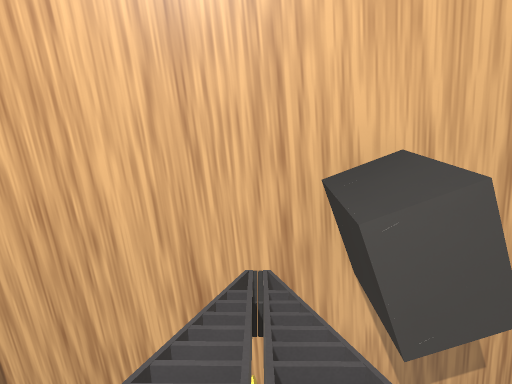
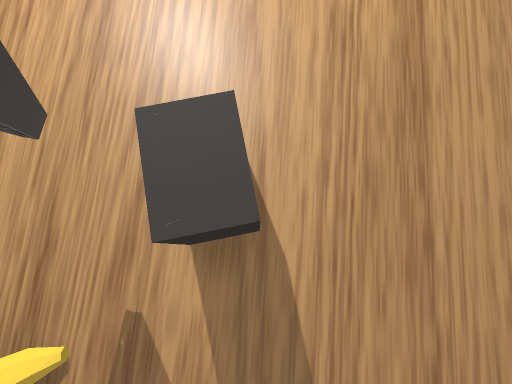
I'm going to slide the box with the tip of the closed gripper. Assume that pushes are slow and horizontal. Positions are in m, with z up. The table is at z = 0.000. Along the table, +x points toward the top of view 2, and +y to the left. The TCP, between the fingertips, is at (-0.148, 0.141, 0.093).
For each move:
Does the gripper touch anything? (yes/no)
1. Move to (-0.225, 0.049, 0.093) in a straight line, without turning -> no
